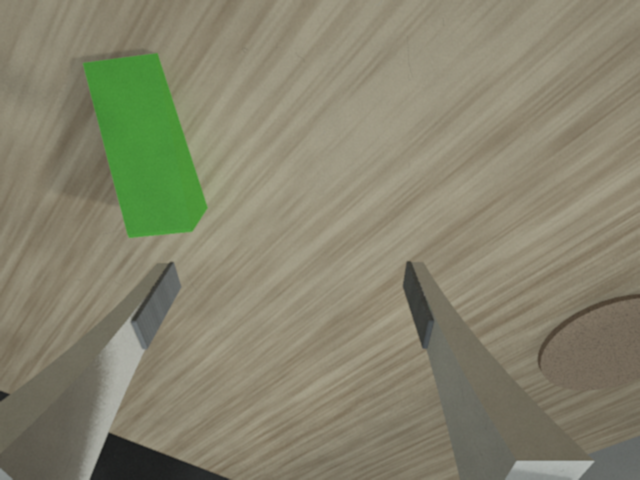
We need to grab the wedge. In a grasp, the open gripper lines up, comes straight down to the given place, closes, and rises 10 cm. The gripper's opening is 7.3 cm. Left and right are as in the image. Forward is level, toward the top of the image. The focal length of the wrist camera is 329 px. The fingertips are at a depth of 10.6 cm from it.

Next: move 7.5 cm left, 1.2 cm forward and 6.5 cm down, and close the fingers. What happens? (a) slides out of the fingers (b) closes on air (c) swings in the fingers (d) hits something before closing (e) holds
e

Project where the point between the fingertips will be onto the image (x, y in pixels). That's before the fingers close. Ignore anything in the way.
[142, 168]

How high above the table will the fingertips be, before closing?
1.1 cm
